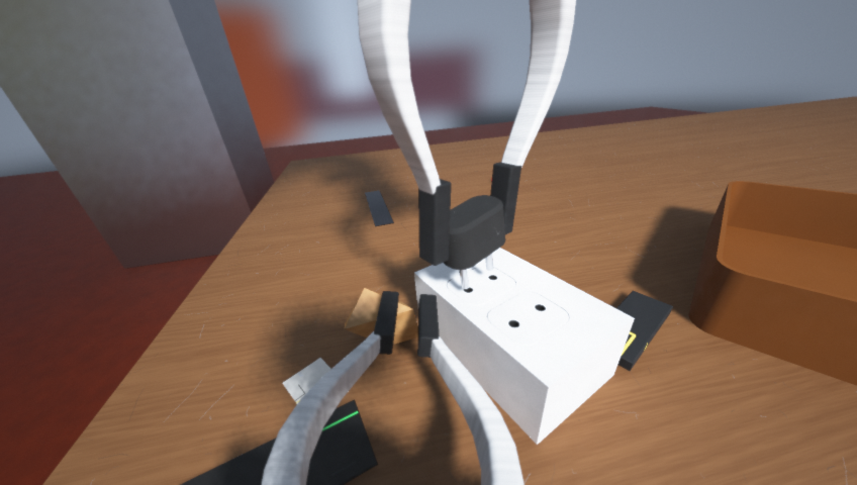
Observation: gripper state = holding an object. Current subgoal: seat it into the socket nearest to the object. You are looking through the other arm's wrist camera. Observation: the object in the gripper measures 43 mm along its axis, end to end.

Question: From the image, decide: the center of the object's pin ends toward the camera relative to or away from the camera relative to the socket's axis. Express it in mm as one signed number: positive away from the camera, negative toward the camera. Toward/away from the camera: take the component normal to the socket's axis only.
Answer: -4.8
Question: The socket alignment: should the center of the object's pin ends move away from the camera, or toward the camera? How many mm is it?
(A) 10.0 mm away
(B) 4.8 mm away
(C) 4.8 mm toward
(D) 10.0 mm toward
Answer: B
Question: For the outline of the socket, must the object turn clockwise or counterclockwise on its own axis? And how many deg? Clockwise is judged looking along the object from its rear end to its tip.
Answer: clockwise, 3°
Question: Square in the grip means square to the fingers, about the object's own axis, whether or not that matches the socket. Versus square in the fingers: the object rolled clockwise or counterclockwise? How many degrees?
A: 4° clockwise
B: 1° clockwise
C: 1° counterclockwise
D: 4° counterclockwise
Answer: A
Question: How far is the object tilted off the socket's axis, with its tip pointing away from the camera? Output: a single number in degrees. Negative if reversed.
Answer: 6
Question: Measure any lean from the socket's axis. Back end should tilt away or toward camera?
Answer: away
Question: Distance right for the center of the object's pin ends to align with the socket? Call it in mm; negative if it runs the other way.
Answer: 1.7
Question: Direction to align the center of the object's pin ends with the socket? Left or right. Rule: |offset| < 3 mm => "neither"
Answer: neither
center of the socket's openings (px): [481, 283]
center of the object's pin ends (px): [478, 277]
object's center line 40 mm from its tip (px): [469, 215]
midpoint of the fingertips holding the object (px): [469, 243]
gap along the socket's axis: 7.5 mm
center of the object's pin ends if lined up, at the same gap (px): [481, 272]
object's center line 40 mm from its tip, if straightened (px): [479, 211]
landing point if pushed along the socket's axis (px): [477, 288]
